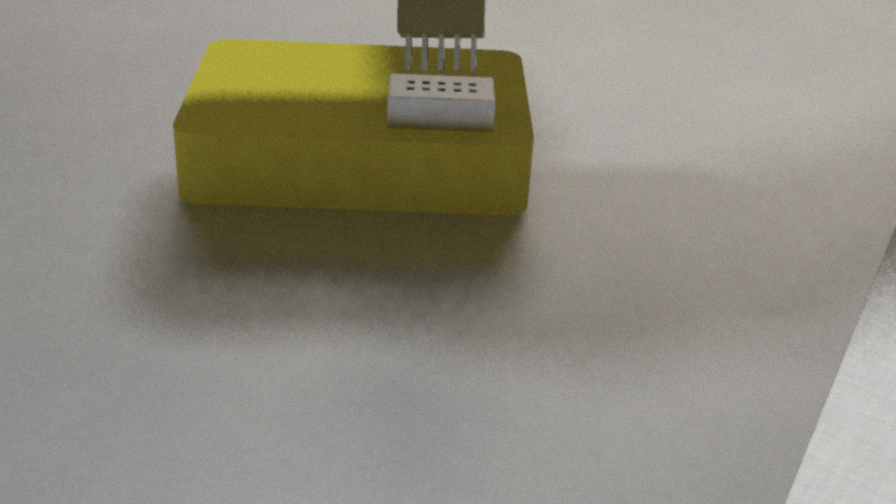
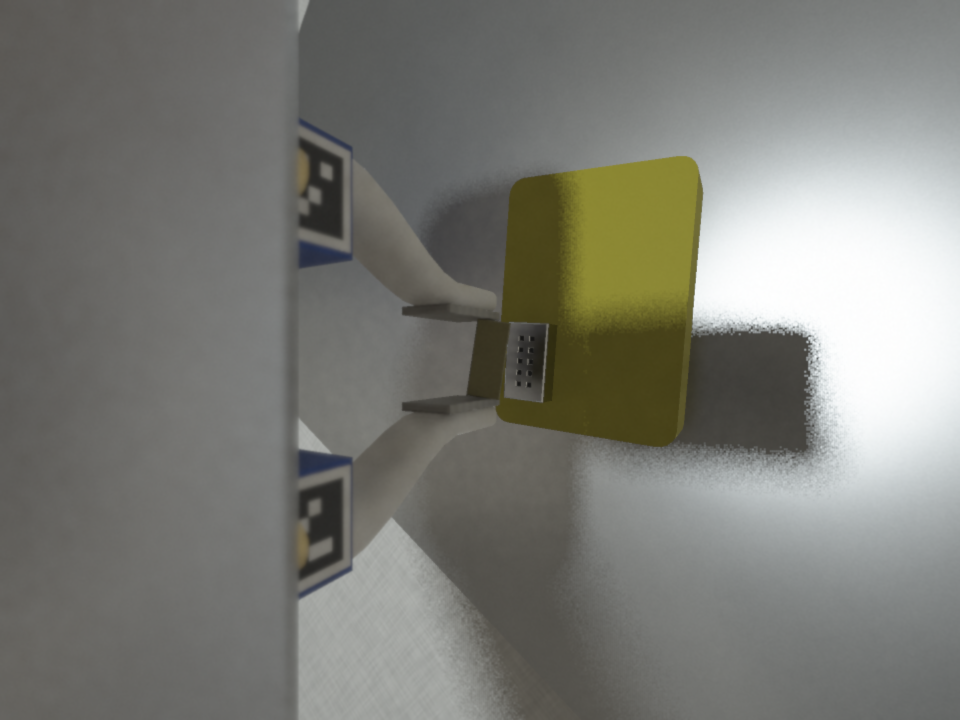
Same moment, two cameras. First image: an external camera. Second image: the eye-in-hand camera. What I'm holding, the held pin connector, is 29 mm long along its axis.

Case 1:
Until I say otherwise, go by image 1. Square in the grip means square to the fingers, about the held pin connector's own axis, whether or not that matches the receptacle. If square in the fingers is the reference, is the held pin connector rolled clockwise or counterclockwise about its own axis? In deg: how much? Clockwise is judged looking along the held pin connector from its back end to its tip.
9° clockwise
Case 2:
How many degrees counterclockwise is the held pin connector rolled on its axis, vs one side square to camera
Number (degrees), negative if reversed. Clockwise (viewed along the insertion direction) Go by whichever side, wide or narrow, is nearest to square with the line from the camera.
-4
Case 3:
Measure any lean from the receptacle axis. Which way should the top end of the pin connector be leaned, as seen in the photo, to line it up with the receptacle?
Right
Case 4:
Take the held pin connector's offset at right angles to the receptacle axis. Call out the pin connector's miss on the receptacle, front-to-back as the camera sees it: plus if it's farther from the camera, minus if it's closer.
-8.8 mm
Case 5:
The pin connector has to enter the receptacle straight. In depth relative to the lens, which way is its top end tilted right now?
Away from the lens
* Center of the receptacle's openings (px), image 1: [441, 86]
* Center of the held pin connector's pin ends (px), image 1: [440, 71]
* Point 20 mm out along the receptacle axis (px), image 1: [445, 0]
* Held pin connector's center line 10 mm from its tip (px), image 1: [441, 25]
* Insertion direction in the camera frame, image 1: [-0.05, 0.85, 0.52]
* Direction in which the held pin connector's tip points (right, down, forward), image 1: [-0.01, 1.00, 0.04]
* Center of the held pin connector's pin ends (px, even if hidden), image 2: [488, 357]
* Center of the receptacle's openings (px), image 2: [524, 361]
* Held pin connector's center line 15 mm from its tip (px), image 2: [488, 358]
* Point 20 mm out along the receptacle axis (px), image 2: [493, 361]
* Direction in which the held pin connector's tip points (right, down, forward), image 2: [0.02, -0.01, 1.00]
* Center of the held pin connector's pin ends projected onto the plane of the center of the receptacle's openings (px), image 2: [499, 357]
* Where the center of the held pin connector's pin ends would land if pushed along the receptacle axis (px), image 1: [439, 102]
